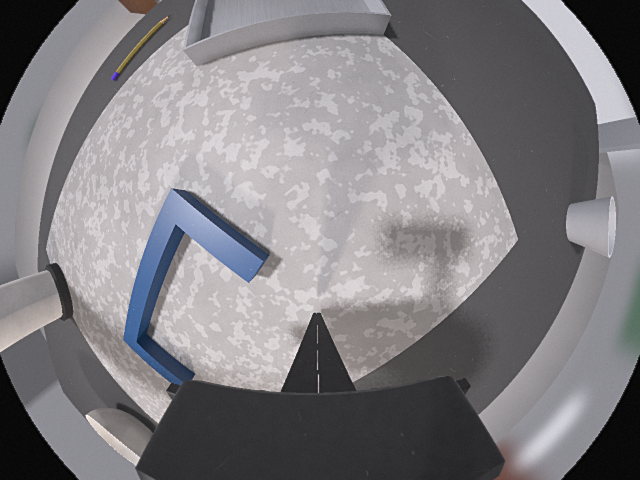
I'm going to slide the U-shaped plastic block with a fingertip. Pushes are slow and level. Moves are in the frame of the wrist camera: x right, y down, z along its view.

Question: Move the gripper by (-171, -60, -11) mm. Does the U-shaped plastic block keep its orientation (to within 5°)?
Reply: No

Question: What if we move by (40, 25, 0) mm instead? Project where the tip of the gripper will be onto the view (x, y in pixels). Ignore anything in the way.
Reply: (372, 344)

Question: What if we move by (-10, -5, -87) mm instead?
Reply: (278, 396)
